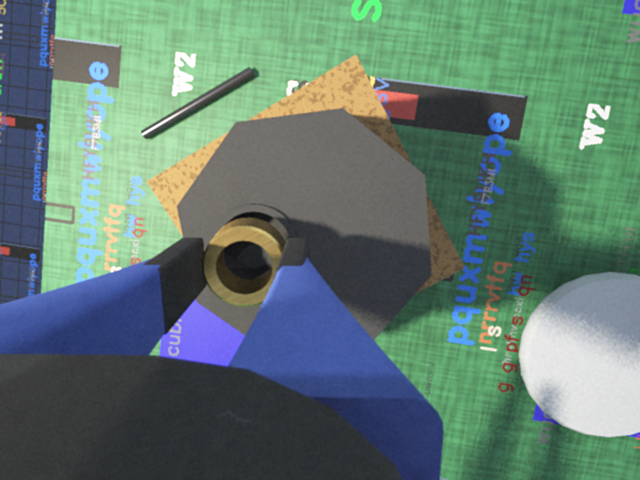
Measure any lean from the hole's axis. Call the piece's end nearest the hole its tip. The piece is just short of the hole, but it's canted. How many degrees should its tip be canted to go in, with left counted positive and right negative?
-3°
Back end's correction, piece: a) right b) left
b
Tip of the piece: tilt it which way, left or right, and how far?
3° to the right
